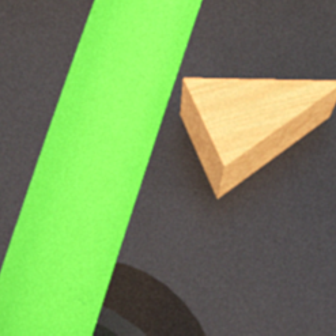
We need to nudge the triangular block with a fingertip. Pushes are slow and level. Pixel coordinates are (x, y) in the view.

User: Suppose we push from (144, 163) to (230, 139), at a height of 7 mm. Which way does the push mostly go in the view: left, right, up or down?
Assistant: right

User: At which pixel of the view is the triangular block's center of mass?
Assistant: (247, 124)

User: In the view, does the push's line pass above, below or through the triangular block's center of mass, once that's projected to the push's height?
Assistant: Through it

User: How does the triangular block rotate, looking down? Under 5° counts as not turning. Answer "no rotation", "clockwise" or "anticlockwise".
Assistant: no rotation
